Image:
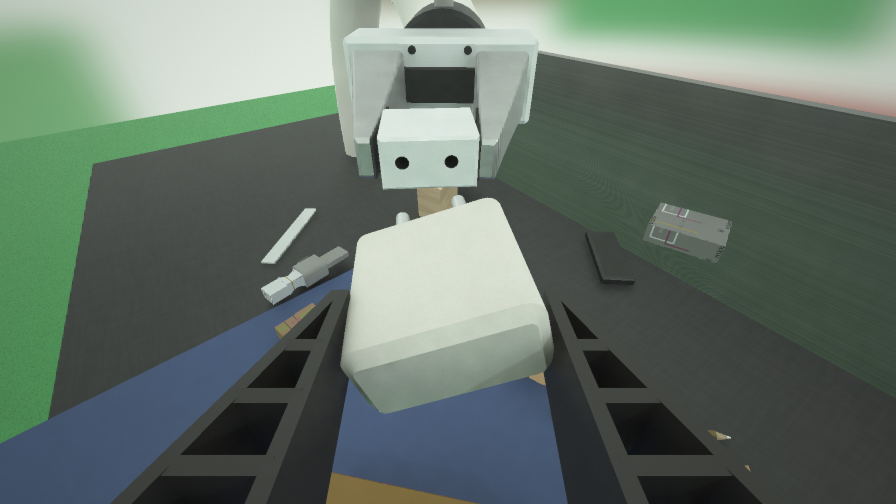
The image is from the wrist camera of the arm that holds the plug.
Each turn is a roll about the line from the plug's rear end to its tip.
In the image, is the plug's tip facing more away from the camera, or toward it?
away
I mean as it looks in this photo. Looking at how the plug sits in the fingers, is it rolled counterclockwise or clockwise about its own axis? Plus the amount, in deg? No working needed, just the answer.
counterclockwise, 16°
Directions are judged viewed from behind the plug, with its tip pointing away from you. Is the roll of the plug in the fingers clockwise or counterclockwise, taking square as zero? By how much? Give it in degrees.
counterclockwise, 16°
